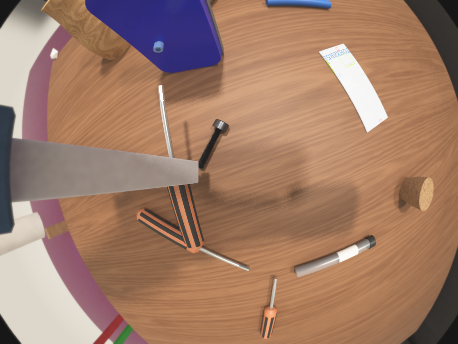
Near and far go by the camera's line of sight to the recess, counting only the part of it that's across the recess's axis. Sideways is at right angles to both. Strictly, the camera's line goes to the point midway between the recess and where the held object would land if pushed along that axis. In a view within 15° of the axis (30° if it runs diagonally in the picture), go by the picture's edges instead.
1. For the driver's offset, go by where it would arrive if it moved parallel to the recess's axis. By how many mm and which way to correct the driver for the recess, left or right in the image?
3.9 mm left
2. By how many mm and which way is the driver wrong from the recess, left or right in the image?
3.9 mm right
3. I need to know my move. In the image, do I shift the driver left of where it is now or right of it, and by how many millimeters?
Left of it, 3.9 mm
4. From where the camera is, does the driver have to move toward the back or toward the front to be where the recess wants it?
back
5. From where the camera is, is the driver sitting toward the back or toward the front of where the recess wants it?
front
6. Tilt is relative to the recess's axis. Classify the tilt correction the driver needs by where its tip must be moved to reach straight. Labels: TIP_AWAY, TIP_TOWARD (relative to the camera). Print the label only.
TIP_AWAY
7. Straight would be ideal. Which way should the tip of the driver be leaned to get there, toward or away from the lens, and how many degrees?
Away from the lens, 8°
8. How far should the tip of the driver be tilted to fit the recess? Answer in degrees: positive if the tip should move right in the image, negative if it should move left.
+10°
